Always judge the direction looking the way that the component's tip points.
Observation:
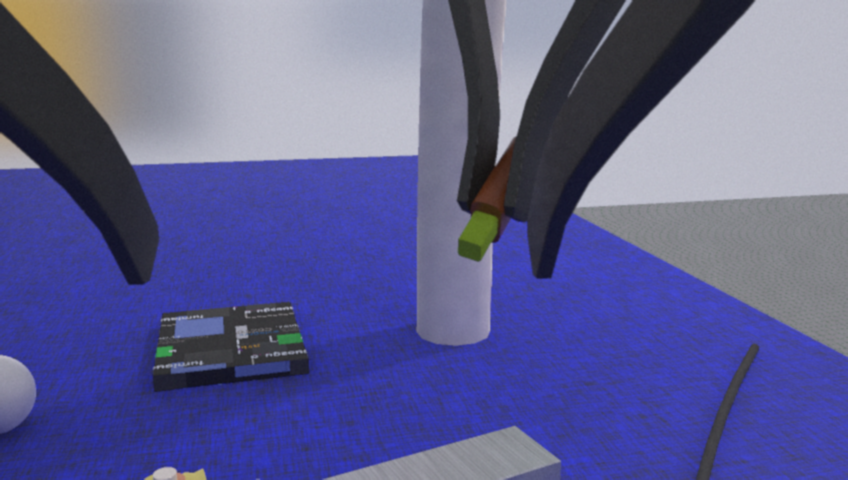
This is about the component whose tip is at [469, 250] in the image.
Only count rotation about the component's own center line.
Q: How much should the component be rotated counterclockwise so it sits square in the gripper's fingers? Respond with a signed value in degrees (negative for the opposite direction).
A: -14
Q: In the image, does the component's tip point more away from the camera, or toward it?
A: toward
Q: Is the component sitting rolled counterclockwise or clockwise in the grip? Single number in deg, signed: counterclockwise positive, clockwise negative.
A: +14
